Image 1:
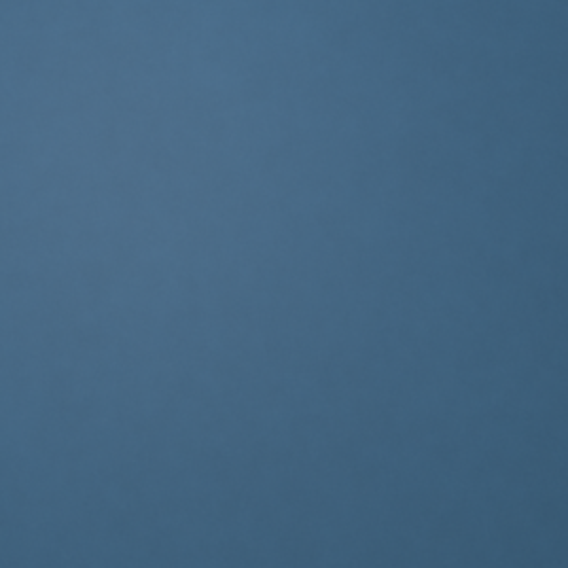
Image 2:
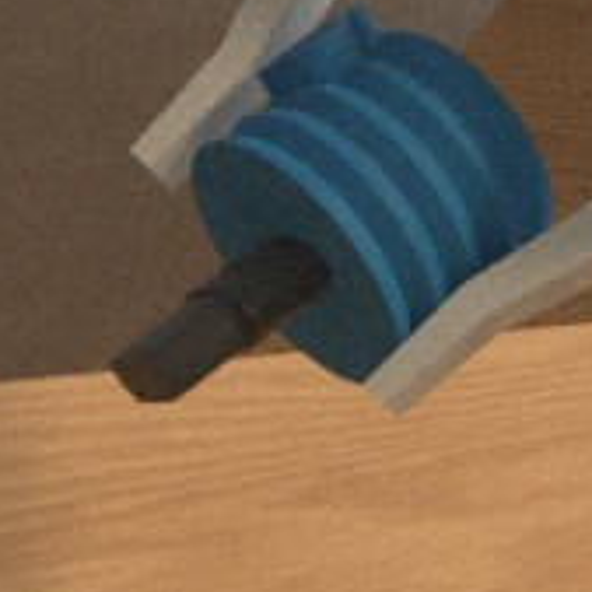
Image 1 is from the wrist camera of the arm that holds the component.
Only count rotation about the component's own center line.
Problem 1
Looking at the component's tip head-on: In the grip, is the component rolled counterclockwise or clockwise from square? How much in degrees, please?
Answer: clockwise, 30°
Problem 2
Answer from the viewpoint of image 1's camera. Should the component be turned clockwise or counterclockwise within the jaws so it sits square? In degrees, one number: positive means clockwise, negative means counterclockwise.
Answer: 30
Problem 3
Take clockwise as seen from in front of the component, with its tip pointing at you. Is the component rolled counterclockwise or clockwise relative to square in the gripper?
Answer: clockwise
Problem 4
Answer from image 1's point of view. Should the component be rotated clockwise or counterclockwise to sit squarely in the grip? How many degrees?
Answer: clockwise, 30°
